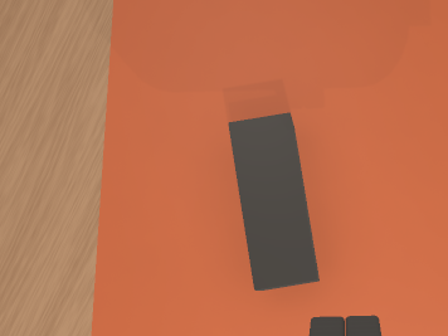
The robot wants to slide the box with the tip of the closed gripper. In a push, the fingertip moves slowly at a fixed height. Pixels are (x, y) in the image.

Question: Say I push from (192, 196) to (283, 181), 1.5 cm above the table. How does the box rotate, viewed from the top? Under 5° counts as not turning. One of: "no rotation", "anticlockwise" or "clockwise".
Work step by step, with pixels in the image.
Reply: In the image, it goes mostly right.
The center of mass is at (275, 204).
The push's line passes above the center of mass.
Pushing right, above the center of mass, turns it clockwise.
Answer: clockwise
